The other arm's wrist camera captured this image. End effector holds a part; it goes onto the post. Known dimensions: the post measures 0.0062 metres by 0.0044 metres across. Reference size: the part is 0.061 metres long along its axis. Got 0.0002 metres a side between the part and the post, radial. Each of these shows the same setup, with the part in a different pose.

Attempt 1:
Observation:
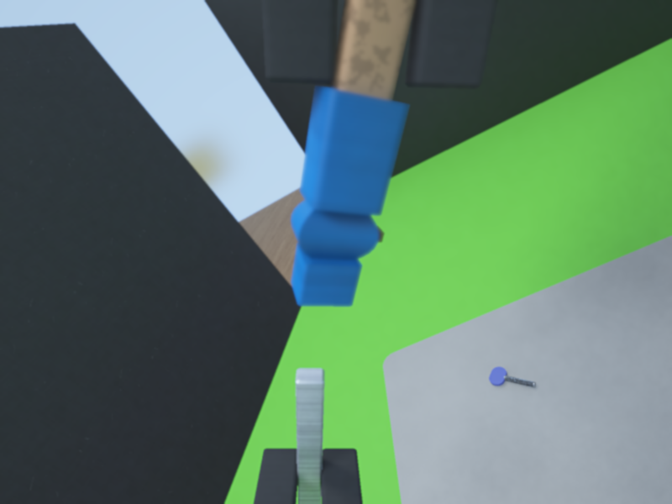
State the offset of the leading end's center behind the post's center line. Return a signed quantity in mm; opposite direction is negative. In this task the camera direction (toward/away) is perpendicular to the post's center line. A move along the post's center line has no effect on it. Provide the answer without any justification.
0
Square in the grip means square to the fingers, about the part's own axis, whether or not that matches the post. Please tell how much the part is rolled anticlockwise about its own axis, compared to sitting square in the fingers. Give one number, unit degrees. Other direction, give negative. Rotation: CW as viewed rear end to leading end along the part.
14
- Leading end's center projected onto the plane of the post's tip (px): (319, 374)
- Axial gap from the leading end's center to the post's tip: 20 mm

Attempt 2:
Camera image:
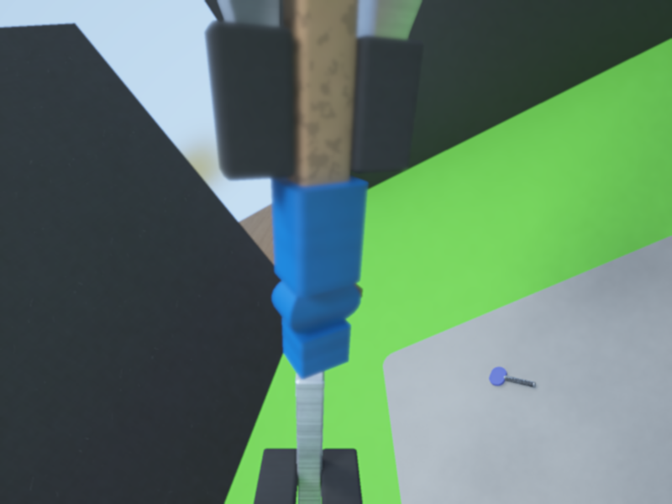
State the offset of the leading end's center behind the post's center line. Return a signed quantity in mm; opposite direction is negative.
-4
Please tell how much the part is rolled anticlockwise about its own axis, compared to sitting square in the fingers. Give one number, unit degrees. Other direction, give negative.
8
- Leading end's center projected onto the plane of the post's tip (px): (315, 388)
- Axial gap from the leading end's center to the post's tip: 8 mm
